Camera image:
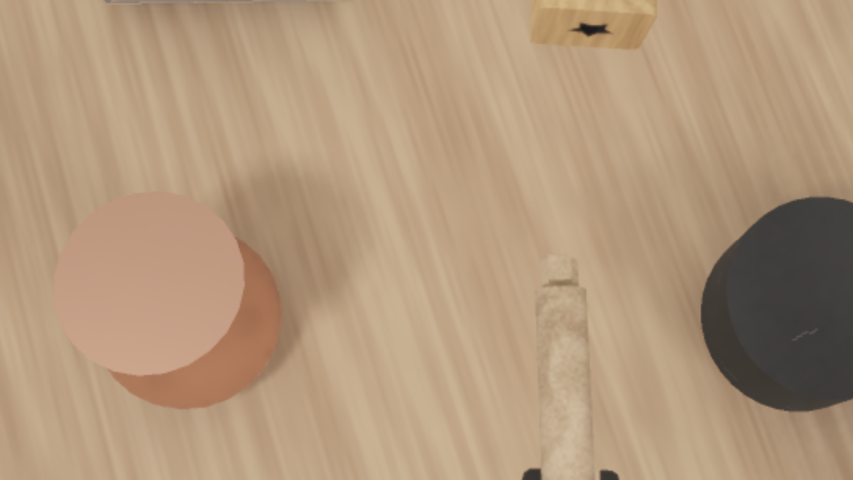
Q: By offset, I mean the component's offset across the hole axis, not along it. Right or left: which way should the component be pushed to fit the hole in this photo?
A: It should be pushed to the right.
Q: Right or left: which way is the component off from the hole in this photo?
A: It's off to the left.
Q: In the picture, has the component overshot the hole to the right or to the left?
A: It has overshot to the left.
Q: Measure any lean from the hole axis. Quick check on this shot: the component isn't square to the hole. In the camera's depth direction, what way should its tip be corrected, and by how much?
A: Toward the camera, 7.0°
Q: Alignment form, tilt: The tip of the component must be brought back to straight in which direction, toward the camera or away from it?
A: The tip must be brought back 7.0° toward the camera.
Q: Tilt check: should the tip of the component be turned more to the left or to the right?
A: right
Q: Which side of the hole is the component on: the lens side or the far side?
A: the far side
